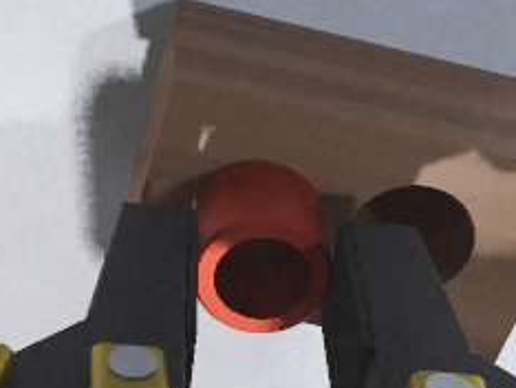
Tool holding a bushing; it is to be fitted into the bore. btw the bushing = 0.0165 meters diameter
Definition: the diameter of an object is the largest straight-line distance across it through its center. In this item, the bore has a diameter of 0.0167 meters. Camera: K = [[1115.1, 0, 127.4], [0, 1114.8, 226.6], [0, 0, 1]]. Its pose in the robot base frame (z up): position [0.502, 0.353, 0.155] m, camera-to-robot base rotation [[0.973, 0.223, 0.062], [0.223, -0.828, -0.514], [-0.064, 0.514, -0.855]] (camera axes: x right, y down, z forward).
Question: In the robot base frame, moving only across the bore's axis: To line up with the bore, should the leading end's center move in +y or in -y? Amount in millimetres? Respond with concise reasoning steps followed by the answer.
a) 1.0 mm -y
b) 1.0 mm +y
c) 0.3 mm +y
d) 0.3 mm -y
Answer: Move right ≈ 18.3 mm, along [0.89, 0.45, 0.00]
Move away from the camera ≈ 8.1 mm, along [0.45, -0.89, 0.00]
y: 18.3 × 0.45 + 8.1 × -0.89 = 1.0 mm
Final answer: b

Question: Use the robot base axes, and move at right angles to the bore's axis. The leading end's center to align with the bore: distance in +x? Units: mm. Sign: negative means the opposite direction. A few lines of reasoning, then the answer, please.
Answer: Move right ≈ 18.3 mm, along [0.89, 0.45, 0.00]
Move away from the camera ≈ 8.1 mm, along [0.45, -0.89, 0.00]
x: 18.3 × 0.89 + 8.1 × 0.45 = 19.9 mm
Final answer: 19.9

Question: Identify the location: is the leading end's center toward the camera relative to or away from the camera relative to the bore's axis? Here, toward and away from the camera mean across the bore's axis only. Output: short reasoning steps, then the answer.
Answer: Leading end at (258, 218), bore at (409, 241)
Gap along the axis ≈ 1.2 mm
Pushed straight in, it lands at (258, 214)
Its miss has a component of 53.6 px toward the camera
Scale that way ≈ 6.58 px/mm
Offset = 53.6 / 6.58 = 8.1 mm
Final answer: Toward

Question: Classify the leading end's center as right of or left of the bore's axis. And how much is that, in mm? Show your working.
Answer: Leading end at (258, 218), bore at (409, 241)
Gap along the axis ≈ 1.2 mm
Pushed straight in, it lands at (258, 214)
Its miss has a component of 143.8 px left
Scale that way ≈ 7.84 px/mm
Offset = 143.8 / 7.84 = 18.3 mm
Final answer: Left, 18.3 mm

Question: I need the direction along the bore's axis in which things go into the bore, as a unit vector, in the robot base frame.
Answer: [0.00, 0.00, -1.00]

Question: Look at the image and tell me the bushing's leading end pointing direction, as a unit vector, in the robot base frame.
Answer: [0.00, 0.00, -1.00]

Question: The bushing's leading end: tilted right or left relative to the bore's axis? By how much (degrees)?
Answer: 0°

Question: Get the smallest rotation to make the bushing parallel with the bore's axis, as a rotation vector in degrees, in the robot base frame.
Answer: [0, 0, 0]

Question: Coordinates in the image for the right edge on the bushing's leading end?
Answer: (322, 207)

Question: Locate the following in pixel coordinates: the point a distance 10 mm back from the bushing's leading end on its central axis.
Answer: (261, 260)

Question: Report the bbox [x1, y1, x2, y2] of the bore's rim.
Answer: [344, 186, 475, 294]

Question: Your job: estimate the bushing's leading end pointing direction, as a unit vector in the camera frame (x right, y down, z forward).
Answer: [0.06, -0.51, 0.86]

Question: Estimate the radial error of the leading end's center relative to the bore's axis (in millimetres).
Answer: 20.1 mm
